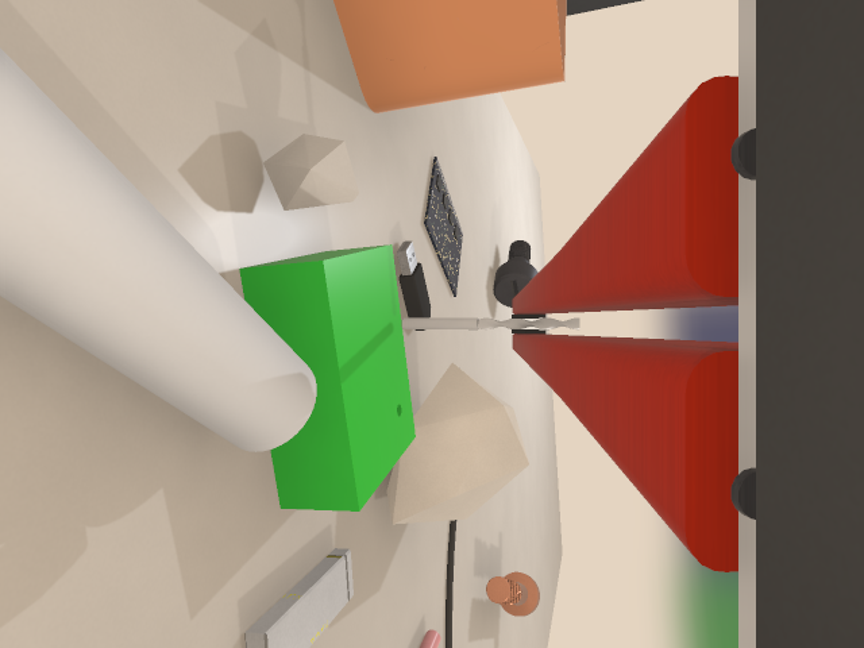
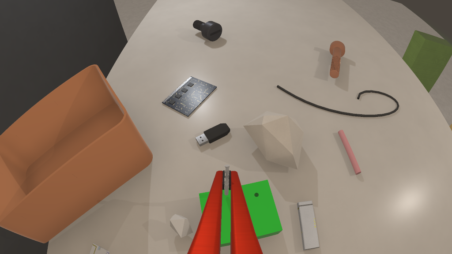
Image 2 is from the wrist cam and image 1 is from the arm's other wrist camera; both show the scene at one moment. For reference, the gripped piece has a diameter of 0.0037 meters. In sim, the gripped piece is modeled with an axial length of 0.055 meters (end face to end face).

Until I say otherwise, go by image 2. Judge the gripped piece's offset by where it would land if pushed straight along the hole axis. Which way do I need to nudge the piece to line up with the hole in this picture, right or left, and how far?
Right, 27.7 mm
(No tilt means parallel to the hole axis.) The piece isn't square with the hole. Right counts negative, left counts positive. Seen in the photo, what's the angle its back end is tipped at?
-3°
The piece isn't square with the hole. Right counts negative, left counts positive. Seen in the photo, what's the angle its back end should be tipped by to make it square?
3°
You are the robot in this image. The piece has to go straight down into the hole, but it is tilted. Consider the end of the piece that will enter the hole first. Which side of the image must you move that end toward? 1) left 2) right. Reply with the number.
2
